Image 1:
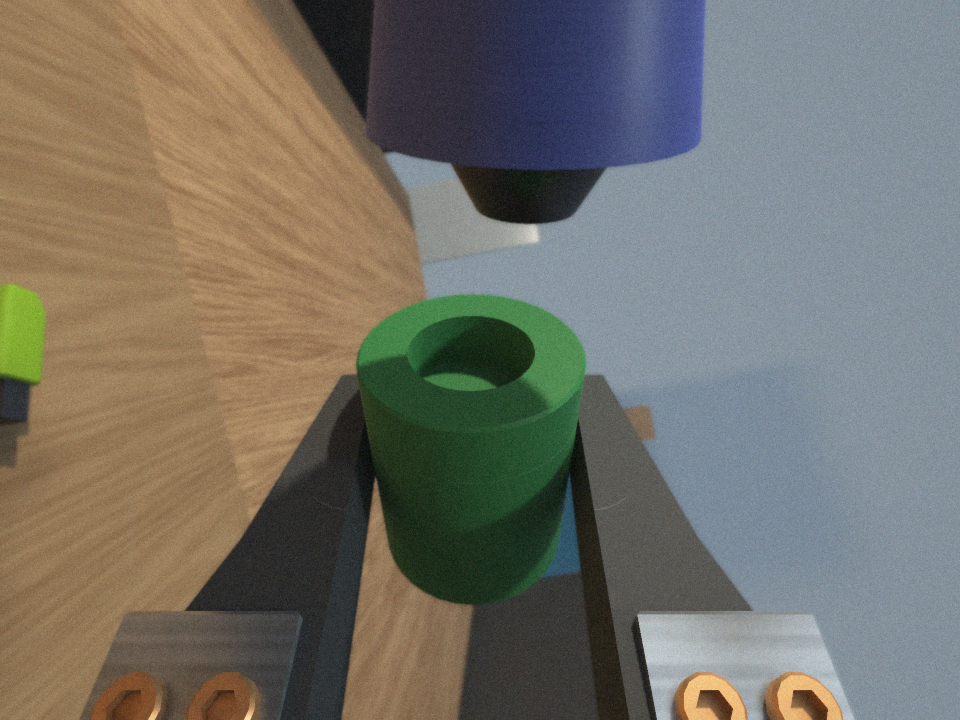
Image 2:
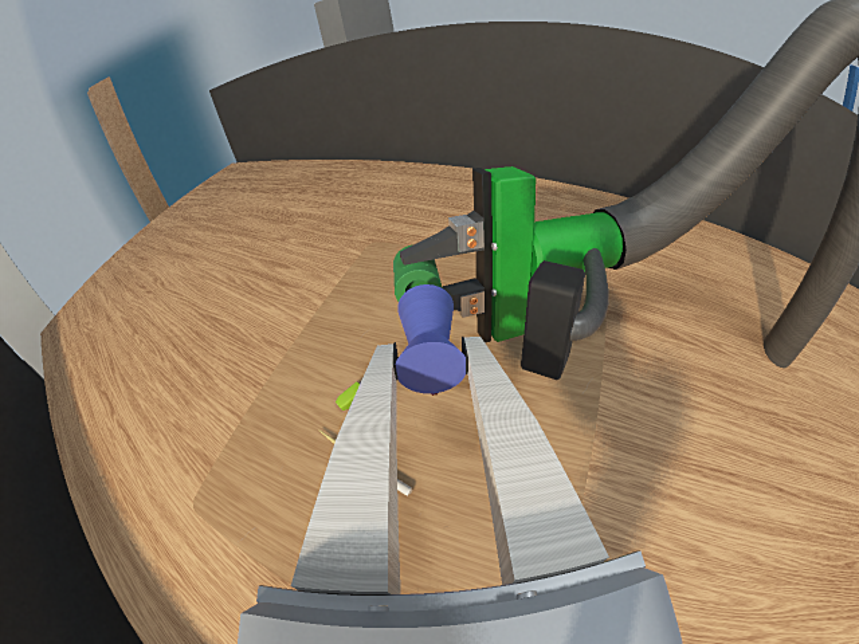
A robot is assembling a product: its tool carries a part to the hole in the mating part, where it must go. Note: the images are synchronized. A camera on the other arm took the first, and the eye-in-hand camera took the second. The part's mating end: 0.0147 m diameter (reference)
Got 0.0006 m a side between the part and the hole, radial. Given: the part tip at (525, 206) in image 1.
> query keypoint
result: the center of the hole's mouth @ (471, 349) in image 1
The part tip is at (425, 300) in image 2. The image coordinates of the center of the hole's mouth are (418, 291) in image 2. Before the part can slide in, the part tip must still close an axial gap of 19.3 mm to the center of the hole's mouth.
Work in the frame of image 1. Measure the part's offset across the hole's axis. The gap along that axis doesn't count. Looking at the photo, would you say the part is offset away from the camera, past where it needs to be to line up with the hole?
No

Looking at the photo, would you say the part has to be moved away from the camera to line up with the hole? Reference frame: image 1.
Yes

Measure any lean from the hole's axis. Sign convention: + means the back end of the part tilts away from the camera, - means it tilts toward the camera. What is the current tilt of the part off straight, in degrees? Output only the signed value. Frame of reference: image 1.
+2.8

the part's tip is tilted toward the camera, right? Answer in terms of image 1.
yes

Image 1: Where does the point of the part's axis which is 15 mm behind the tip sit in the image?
(535, 25)

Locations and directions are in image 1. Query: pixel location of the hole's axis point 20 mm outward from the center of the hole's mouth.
(469, 190)

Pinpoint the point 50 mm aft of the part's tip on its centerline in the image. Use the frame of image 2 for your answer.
(431, 366)

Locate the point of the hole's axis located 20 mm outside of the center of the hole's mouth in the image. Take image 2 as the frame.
(421, 310)

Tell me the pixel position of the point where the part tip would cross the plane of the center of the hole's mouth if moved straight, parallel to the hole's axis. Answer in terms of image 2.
(421, 282)

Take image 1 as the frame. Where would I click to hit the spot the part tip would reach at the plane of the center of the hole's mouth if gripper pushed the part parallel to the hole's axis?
(517, 362)
